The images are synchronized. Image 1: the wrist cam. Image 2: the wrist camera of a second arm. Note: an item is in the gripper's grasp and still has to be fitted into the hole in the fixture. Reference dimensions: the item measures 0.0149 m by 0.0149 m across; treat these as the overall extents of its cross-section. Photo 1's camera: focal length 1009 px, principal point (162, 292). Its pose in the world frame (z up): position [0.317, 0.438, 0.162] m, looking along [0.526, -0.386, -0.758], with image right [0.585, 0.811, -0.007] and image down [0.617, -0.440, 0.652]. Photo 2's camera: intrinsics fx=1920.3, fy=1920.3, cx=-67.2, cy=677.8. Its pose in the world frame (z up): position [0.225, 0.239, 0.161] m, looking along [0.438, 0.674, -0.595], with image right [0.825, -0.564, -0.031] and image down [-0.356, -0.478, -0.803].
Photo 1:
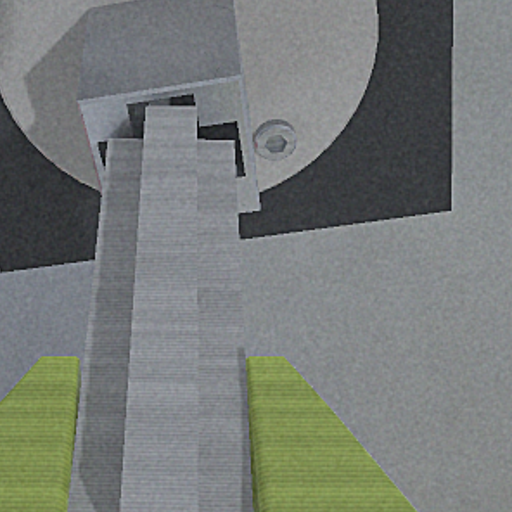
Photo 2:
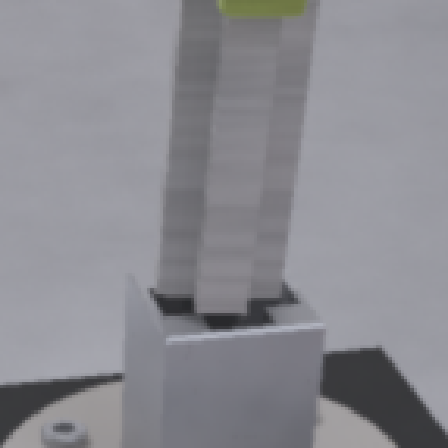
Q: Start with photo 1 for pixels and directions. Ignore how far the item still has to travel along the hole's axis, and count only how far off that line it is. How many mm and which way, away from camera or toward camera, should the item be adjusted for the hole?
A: 1 mm away from the camera.
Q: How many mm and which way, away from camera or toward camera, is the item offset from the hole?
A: 1 mm toward the camera.
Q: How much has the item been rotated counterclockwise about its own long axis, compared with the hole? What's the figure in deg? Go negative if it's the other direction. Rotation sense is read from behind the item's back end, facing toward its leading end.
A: -10
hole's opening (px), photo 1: (172, 159)
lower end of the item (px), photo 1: (171, 159)
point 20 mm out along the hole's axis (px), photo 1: (172, 263)
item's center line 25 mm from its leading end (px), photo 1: (166, 303)
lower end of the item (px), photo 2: (216, 285)
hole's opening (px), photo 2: (223, 296)
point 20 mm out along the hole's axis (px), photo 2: (233, 136)
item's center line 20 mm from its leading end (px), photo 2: (233, 125)
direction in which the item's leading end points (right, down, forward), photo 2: [-0.01, 0.79, 0.61]
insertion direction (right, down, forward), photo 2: [0.03, 0.80, 0.60]
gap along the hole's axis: 2 mm
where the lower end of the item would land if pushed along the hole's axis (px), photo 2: (215, 297)
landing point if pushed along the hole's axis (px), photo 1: (171, 152)
